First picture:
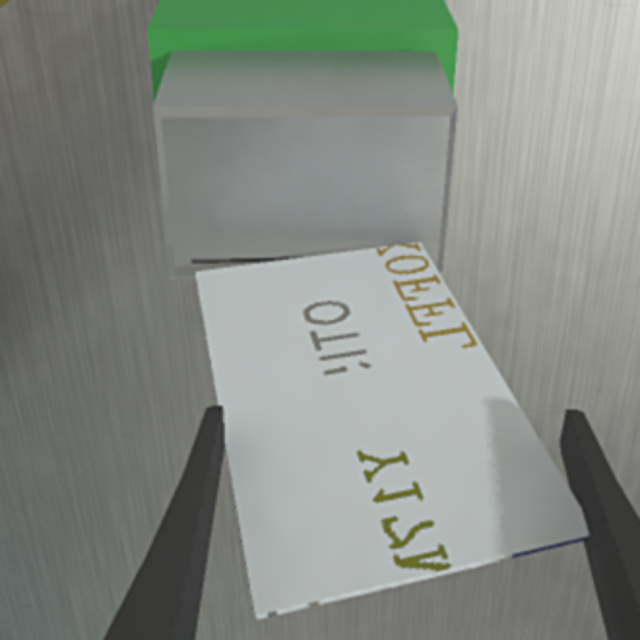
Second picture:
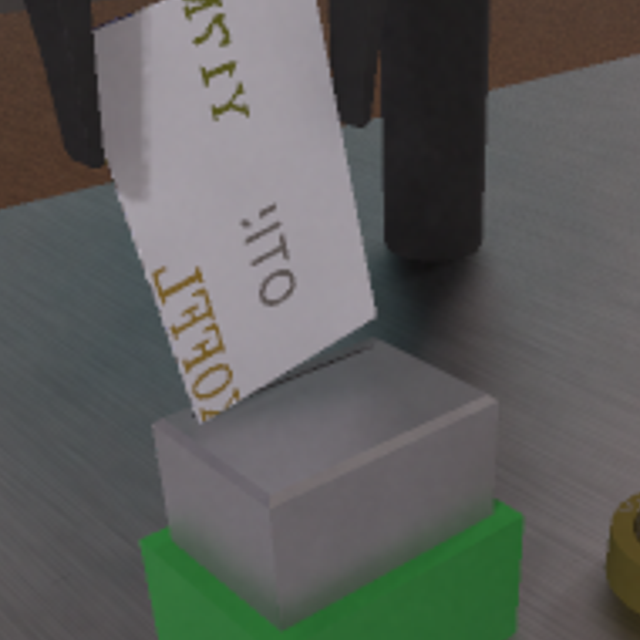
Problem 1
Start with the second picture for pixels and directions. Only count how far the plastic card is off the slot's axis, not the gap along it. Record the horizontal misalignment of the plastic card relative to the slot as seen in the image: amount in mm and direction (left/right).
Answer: 1.1 mm right

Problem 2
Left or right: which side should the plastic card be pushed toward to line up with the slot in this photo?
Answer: left

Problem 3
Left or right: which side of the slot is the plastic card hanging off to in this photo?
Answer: right

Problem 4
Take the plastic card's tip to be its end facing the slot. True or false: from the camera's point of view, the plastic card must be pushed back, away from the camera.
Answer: True

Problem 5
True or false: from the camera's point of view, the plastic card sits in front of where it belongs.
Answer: True

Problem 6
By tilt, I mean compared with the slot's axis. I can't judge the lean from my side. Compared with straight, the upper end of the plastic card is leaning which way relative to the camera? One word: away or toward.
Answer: toward

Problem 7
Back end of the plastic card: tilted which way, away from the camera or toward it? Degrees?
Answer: Toward the camera, 7°

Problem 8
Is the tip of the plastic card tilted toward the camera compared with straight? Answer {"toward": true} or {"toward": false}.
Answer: {"toward": false}

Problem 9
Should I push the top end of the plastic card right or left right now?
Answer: Right
